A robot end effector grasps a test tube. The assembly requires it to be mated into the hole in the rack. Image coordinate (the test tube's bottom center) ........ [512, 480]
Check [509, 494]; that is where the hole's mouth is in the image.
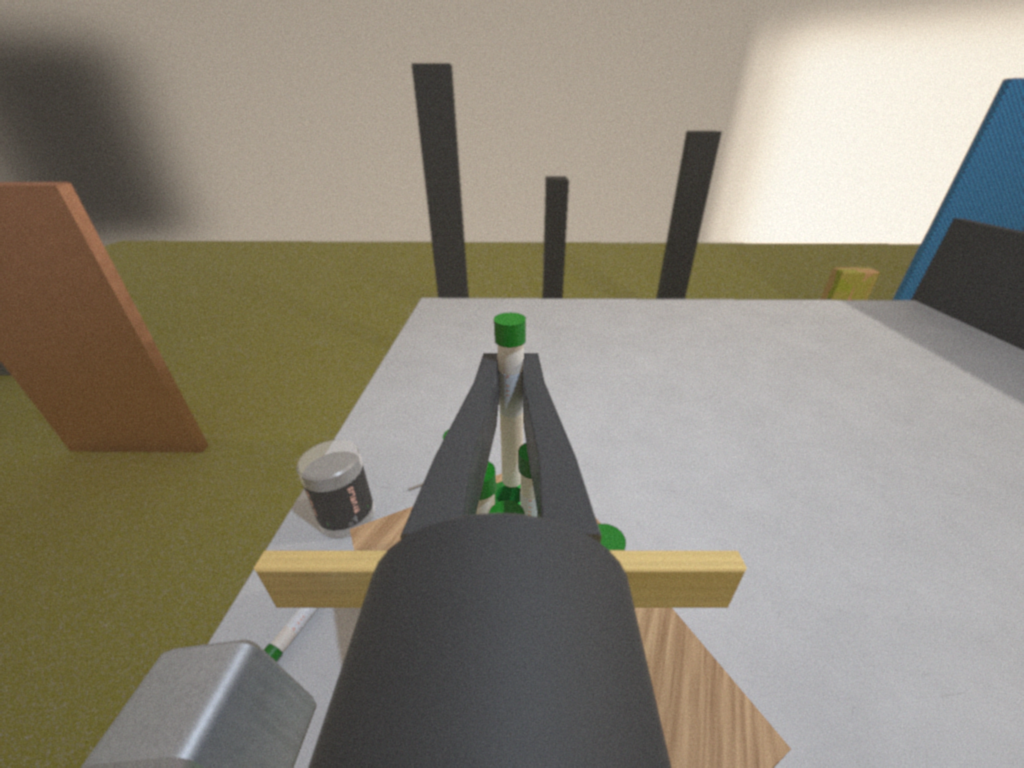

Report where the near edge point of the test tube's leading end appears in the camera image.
[512, 487]

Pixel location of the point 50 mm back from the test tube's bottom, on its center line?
[511, 407]

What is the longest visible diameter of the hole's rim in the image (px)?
27 px

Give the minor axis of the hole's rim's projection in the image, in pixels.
21 px

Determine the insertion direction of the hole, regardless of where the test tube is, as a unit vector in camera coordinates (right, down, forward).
[0.00, 0.85, 0.53]

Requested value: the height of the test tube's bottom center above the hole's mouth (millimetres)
12 mm

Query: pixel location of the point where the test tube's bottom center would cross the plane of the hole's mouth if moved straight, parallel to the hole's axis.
[512, 494]

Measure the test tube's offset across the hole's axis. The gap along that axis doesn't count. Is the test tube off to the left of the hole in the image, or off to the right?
It's off to the right.

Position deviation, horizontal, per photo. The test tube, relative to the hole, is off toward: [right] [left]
Right
